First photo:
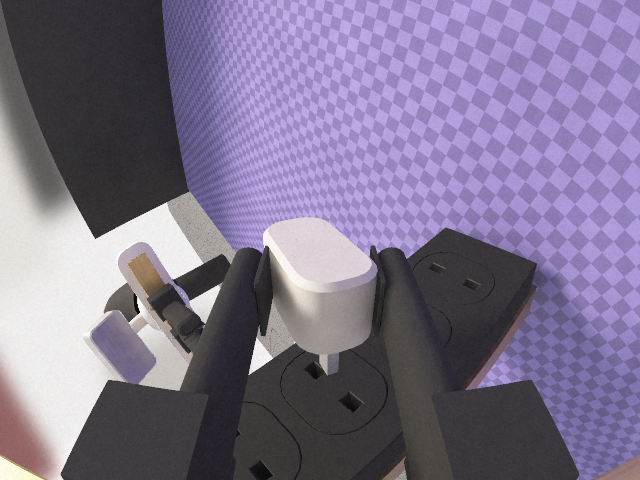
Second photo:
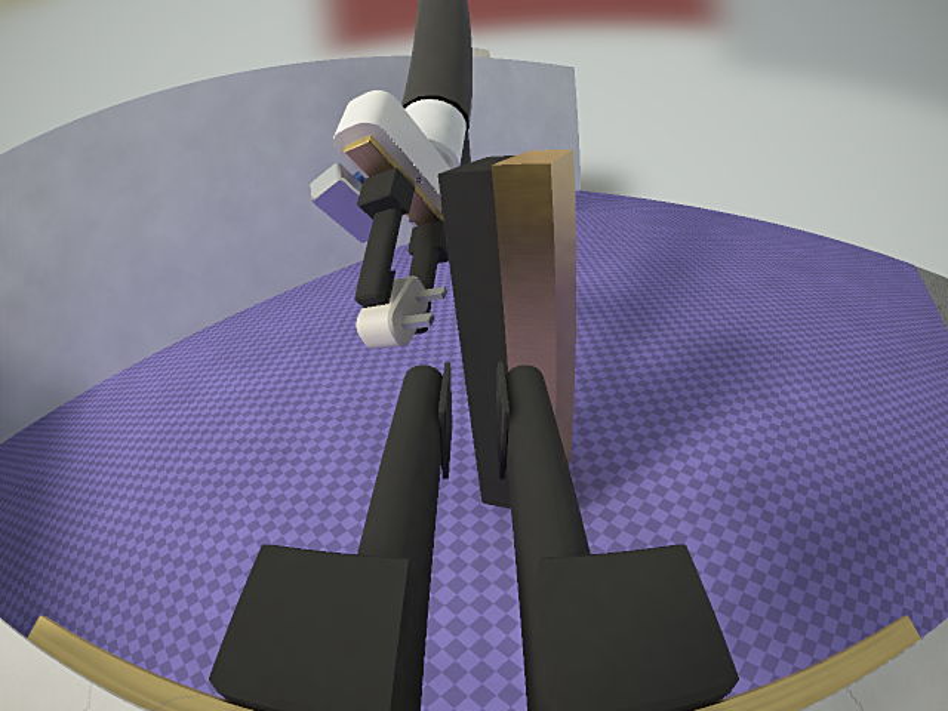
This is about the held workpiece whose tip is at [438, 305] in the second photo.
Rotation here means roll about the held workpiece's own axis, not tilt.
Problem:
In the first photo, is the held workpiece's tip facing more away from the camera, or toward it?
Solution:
Away

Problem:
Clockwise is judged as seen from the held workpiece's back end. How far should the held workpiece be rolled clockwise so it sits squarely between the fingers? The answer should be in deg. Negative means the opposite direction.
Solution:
24
